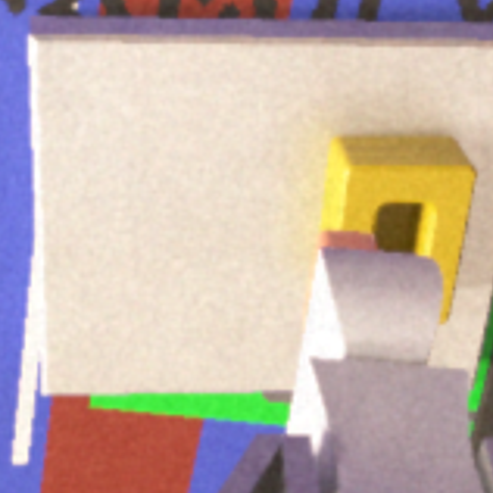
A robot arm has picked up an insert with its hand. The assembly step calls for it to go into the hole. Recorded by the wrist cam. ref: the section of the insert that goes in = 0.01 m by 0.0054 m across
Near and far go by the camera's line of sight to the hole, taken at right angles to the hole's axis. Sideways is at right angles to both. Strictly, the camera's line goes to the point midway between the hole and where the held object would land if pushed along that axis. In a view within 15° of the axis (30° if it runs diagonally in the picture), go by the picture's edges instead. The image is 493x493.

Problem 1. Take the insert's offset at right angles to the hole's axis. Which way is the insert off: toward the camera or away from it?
Toward the camera, 13 mm.
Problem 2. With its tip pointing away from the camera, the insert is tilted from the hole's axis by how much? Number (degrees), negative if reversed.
2
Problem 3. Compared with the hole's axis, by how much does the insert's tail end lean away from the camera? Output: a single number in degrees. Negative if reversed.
-2
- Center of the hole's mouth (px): (399, 250)
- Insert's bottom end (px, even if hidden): (337, 279)
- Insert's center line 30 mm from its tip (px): (377, 465)
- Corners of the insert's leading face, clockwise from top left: (318, 228), (375, 233), (356, 327), (302, 323)
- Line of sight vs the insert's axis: 27°
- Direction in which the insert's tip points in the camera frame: [0.00, -0.62, 0.78]
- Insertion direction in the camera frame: [-0.09, -0.63, 0.77]
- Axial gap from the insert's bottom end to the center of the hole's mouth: 23 mm
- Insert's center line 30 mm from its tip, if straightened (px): (412, 466)
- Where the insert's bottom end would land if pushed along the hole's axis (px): (299, 181)
